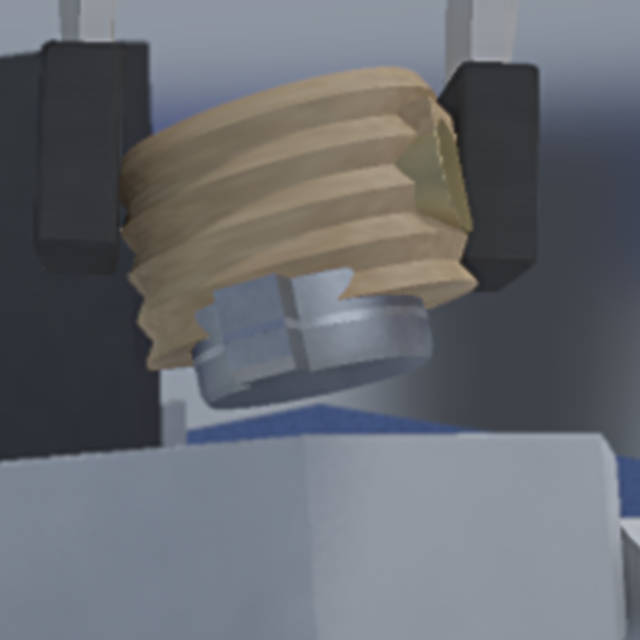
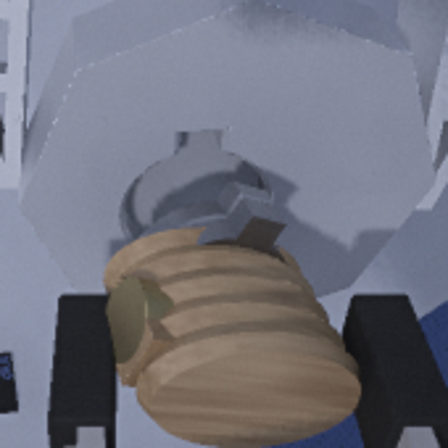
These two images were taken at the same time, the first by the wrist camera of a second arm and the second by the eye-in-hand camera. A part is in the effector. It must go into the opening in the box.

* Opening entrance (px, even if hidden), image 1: [309, 473]
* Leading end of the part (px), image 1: [318, 384]
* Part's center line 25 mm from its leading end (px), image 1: [270, 157]
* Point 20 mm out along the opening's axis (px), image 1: [297, 284]
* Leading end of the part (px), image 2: [195, 255]
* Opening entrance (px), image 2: [196, 211]
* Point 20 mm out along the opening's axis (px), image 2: [218, 297]
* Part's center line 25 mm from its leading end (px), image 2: [251, 381]
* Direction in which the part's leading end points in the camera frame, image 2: [-0.23, -0.57, 0.79]
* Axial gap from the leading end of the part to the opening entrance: 9.5 mm
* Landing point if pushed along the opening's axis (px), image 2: [186, 217]
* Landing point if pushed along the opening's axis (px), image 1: [323, 473]

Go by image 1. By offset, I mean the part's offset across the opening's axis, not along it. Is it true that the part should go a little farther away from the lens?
No

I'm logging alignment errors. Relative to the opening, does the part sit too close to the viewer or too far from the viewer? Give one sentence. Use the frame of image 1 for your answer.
It sits too far from the viewer.

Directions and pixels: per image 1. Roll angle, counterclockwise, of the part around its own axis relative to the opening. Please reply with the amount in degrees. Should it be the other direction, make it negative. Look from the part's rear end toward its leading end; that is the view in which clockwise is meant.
-27

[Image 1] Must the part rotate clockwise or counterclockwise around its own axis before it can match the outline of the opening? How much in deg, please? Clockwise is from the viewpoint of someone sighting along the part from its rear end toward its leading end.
Counterclockwise, 27 degrees

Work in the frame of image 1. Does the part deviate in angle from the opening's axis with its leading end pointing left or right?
Right
